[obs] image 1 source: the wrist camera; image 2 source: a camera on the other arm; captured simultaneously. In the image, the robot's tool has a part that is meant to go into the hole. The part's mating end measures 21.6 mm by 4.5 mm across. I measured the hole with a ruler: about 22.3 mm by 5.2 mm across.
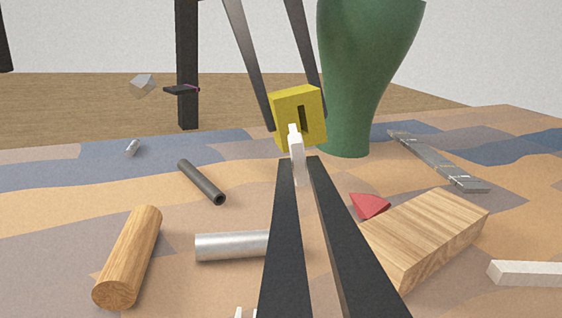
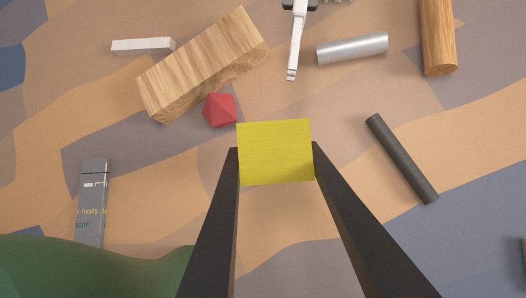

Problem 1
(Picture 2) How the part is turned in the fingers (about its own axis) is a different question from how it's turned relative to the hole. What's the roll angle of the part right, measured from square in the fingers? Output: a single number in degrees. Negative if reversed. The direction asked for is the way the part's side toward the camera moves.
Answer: +5
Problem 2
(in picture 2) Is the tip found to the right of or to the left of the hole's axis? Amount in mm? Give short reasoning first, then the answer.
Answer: Tip at (291, 75), hole at (268, 127)
Gap along the axis ≈ 28.5 mm
Pushed straight in, it lands at (295, 126)
Its miss has a component of 26.9 px right
Scale that way ≈ 1.86 px/mm
Offset = 26.9 / 1.86 = 14.5 mm
=> right, 14.5 mm
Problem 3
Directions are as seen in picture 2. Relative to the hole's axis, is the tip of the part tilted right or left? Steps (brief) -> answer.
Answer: Tip at (291, 75)
30 mm back along its center line: (297, 24)
If it were straight, that would be at (286, 24)
The difference has a component of 10.8 px right
At about 1.79 px/mm, that's 10.8 / 1.79 = 6.0 mm
Its back end leans asin(6.0 / 30) = 12° that way, so its tip points left
=> left
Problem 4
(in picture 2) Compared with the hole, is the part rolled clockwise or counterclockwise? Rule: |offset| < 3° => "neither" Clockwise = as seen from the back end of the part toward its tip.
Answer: neither
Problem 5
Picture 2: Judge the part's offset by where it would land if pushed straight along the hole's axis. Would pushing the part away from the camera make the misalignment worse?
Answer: Yes
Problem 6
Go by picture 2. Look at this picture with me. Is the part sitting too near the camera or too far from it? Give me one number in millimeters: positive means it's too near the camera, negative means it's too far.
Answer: -3.2 mm
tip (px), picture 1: (294, 138)
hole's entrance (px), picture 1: (303, 120)
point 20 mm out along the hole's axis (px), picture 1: (311, 126)
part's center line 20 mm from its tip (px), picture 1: (296, 149)
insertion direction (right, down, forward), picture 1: [-0.22, -0.32, 0.92]
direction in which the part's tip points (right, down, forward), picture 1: [-0.02, -0.37, 0.93]
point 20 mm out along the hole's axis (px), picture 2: (265, 91)
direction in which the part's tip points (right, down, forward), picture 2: [-0.13, 0.99, -0.10]
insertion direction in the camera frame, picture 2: [0.08, 0.99, -0.11]
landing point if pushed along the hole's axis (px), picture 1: (283, 127)
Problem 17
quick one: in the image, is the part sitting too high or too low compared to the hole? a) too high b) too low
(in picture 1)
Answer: b
